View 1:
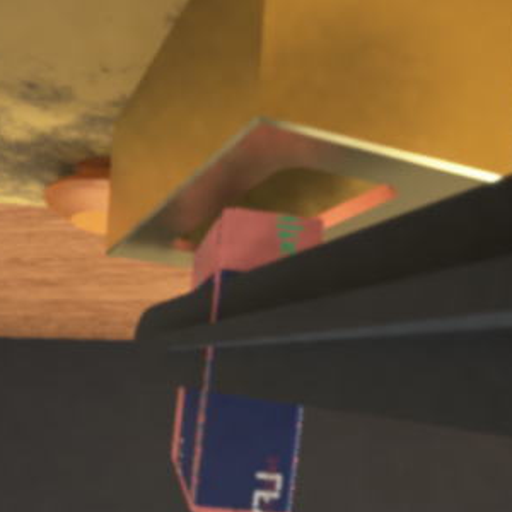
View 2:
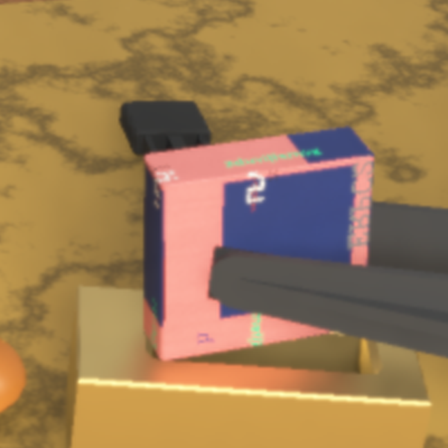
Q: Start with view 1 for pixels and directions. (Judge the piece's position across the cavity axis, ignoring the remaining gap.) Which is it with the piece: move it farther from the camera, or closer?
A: Move it closer to the camera, 1 mm.
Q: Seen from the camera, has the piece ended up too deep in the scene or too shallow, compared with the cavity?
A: Too deep
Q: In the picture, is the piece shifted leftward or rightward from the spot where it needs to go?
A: It's shifted leftward.
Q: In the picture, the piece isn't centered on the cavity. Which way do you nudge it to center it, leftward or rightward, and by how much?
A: Rightward, 3 mm
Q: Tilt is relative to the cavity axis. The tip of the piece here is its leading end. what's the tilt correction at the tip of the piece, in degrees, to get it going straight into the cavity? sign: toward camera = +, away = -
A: -5°
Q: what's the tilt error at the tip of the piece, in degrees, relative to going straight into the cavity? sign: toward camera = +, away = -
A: +5°
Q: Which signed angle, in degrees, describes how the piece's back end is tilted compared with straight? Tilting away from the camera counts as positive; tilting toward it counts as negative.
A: +5°
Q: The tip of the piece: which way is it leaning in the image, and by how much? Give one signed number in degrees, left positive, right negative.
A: -3°
